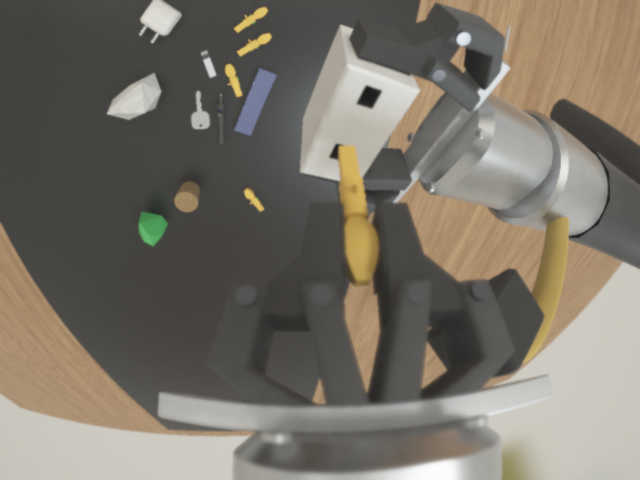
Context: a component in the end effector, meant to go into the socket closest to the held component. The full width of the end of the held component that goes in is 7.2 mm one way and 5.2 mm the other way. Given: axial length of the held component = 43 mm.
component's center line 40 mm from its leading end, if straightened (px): (354, 268)
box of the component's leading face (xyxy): [337, 145, 355, 160]
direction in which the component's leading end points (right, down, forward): [-0.05, -0.88, 0.46]
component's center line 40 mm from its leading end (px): (361, 270)
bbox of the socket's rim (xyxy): [328, 143, 350, 161]
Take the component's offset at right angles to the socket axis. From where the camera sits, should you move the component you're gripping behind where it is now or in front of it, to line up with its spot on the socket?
Behind
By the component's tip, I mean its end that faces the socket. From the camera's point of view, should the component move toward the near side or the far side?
Toward the far side.
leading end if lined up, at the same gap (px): (340, 167)
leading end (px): (346, 153)
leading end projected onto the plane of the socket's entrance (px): (345, 138)
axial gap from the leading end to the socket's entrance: 7 mm
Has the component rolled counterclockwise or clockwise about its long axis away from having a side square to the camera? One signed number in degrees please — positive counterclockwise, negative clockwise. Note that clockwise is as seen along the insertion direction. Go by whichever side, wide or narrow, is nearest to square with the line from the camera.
-9
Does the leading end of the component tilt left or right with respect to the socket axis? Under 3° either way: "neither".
neither
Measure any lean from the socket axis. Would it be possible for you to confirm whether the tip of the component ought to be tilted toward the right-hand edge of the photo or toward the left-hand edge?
It ought to be tilted toward the right-hand edge.
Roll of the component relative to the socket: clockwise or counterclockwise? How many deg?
counterclockwise, 19°
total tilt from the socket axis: 3°
